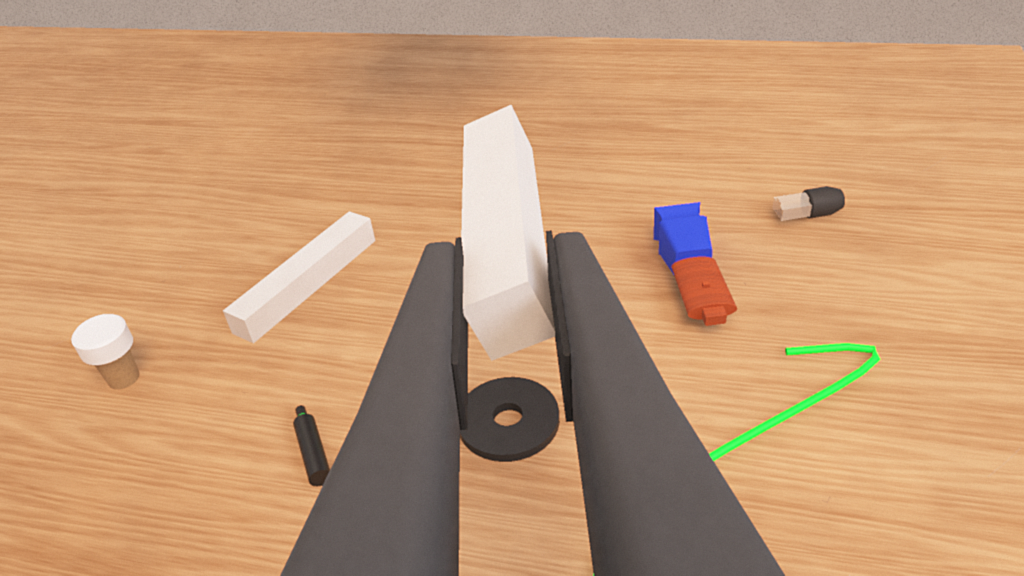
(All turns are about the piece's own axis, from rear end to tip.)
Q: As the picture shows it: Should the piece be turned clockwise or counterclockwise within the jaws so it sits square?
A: clockwise
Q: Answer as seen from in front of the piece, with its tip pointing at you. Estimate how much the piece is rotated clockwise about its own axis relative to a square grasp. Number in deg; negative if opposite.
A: +20.6
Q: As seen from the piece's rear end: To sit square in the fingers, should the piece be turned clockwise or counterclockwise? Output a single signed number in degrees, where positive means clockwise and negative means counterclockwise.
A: +20.6
